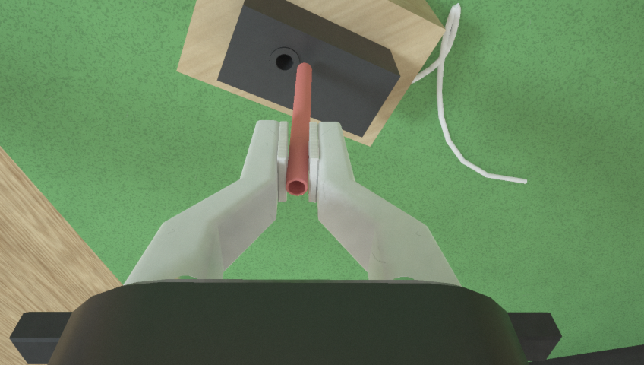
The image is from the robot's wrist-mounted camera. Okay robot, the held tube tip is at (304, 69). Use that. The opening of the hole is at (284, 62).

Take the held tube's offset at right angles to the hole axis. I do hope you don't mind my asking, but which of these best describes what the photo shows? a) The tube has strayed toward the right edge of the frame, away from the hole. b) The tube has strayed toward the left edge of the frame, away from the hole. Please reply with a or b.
a
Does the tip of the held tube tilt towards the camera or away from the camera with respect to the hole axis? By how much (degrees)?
away, 1°
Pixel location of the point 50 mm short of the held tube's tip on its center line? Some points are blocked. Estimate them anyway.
(300, 135)
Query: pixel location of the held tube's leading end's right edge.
(311, 70)
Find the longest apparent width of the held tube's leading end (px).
15 px
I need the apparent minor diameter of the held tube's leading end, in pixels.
14 px
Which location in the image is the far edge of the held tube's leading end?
(304, 76)
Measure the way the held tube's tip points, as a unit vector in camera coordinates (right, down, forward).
[0.00, -0.61, 0.79]
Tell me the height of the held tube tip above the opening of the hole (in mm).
7.2 mm
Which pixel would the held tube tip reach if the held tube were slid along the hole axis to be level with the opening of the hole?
(304, 62)
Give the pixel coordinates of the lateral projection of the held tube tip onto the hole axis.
(284, 70)
